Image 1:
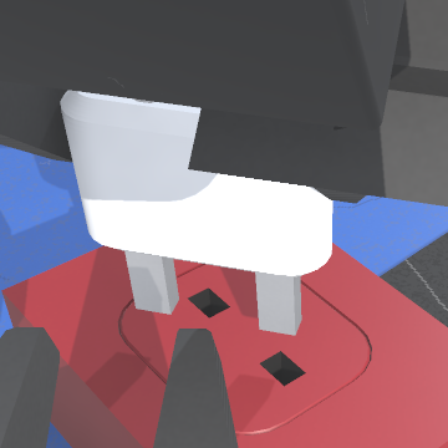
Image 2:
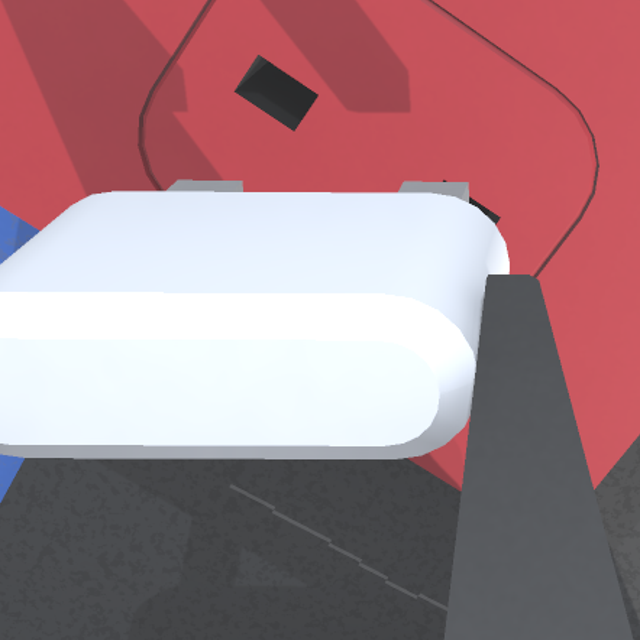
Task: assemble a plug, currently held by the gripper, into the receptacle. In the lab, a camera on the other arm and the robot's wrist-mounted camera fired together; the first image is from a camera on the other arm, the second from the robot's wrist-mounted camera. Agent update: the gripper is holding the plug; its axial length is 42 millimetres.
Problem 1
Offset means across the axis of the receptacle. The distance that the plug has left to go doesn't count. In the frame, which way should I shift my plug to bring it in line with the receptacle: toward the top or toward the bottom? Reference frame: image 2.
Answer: top
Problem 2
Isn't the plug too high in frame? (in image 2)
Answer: No
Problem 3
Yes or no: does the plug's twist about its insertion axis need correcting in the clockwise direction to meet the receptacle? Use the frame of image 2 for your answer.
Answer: Yes
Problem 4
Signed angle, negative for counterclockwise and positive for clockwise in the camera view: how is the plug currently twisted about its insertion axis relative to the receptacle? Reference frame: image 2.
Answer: -36°
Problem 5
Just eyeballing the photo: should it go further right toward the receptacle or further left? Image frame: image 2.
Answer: It should go further right.
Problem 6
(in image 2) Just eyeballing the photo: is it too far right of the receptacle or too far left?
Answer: It's too far left.
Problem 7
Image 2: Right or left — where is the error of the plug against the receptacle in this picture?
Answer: Left
